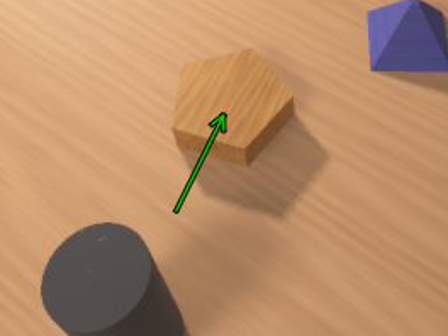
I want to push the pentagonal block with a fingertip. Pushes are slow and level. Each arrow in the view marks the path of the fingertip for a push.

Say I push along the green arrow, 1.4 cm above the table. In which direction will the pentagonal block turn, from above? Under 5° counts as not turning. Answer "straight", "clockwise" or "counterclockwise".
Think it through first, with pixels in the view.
The push goes from (175, 211) to (223, 115).
In the view, it goes mostly up.
The center of mass is at (230, 104).
The push's line passes through the center of mass.
Pushing up, through the center of mass, slides it with almost no turn.
Answer: straight
